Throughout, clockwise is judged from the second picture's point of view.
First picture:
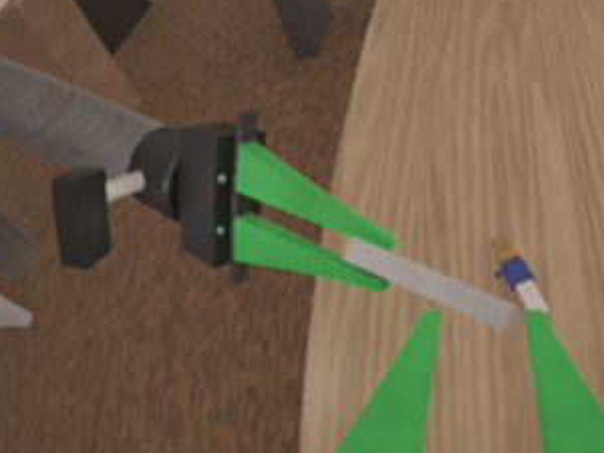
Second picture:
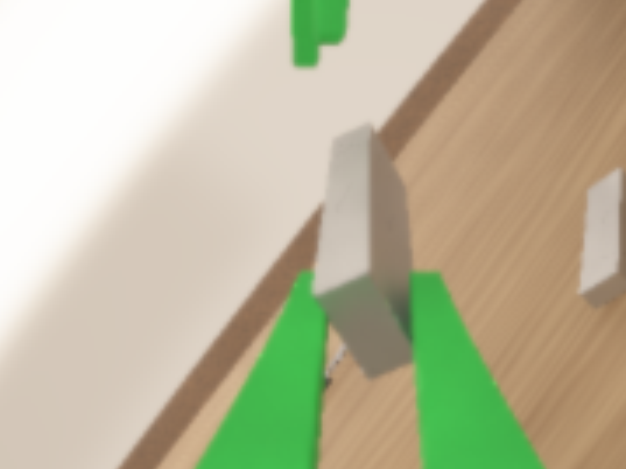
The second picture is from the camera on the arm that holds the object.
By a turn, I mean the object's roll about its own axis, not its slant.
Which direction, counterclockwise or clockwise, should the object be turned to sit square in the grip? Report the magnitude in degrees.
Clockwise, 27°

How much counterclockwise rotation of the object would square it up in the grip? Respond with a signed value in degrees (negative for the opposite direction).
-27
